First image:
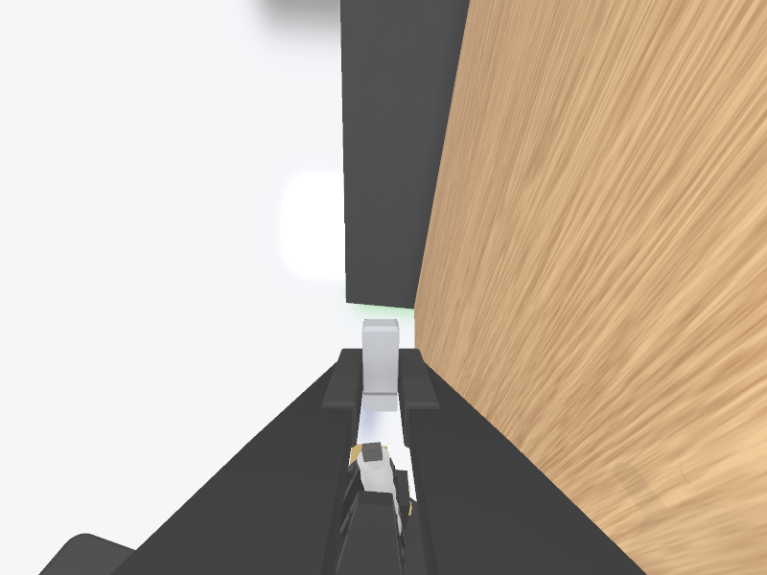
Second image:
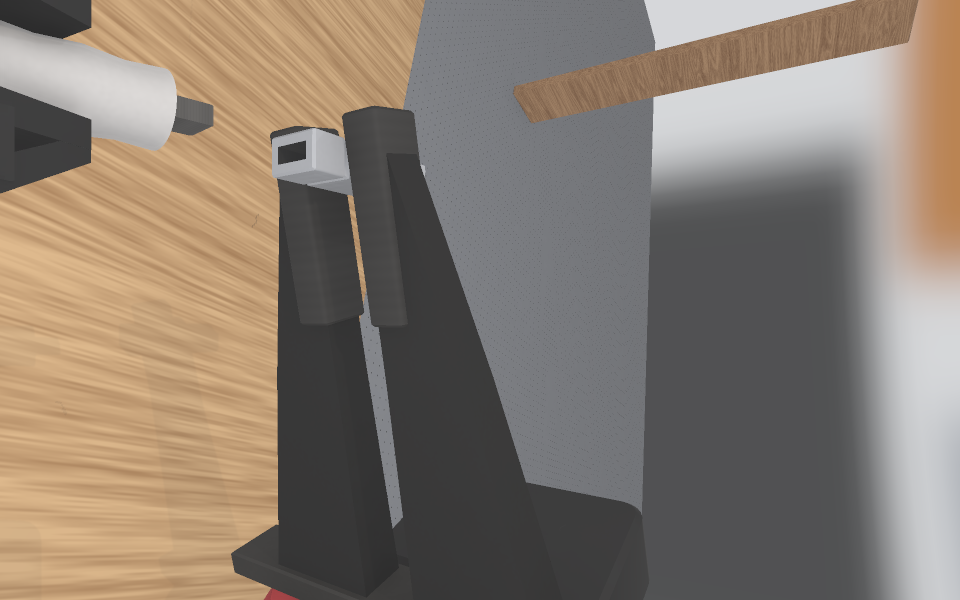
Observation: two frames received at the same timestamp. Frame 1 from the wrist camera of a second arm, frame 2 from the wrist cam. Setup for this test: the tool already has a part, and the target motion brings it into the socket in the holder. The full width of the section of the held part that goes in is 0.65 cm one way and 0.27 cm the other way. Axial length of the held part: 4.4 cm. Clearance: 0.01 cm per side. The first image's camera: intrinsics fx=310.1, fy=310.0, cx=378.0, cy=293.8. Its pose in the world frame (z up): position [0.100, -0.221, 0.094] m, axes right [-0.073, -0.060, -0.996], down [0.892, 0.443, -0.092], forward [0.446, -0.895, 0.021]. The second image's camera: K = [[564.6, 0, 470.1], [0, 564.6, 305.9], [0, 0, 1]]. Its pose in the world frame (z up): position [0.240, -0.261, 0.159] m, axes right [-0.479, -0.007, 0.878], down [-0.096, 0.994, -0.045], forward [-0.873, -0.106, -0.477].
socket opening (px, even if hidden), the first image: (380, 405)
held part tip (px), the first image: (371, 445)
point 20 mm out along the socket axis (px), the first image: (380, 451)
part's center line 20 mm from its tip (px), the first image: (379, 486)
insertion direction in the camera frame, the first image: [0.00, -0.93, -0.36]
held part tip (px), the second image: (202, 121)
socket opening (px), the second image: (291, 152)
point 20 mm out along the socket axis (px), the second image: (168, 118)
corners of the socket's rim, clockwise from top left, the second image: (277, 147), (305, 140), (305, 159), (277, 164)
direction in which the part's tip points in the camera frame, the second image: [0.66, 0.00, 0.76]
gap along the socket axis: 17.1 mm
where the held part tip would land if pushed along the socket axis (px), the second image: (304, 151)
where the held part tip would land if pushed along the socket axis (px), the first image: (370, 405)
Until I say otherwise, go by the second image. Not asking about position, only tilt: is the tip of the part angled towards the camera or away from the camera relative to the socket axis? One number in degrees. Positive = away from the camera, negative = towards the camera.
-7.6
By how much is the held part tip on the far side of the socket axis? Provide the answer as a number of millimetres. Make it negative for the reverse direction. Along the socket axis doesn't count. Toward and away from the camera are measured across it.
-3.1
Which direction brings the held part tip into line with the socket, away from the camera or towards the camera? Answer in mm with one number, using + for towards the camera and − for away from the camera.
-3.1
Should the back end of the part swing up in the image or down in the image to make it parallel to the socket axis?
up
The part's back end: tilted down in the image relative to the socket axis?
yes
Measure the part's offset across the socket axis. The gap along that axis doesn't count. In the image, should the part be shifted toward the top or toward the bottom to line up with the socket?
Toward the bottom
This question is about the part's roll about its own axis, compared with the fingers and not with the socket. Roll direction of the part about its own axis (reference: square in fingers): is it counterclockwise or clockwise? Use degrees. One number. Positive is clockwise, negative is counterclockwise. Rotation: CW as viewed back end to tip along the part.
0.0
